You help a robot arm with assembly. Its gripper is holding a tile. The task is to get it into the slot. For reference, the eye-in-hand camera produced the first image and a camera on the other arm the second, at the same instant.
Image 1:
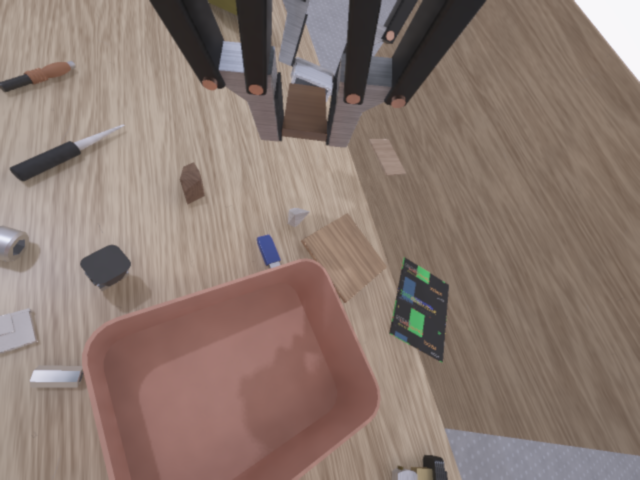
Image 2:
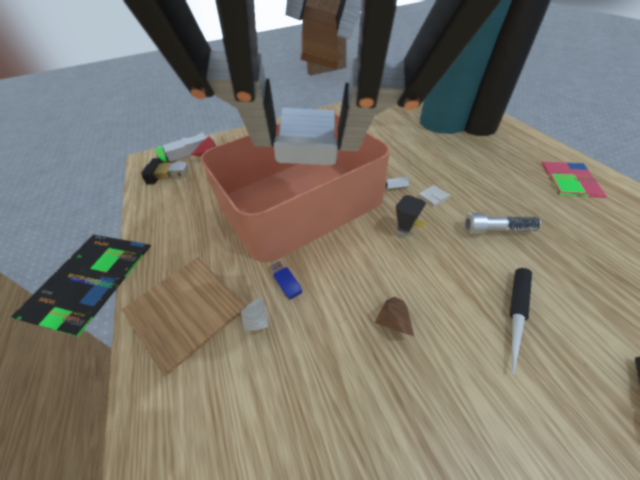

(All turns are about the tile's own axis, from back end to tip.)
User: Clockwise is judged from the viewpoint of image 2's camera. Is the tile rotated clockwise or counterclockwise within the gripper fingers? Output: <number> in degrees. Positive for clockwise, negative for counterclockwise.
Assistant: -3
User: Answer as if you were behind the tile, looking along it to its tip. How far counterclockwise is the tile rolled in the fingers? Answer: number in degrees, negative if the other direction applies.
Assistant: -3
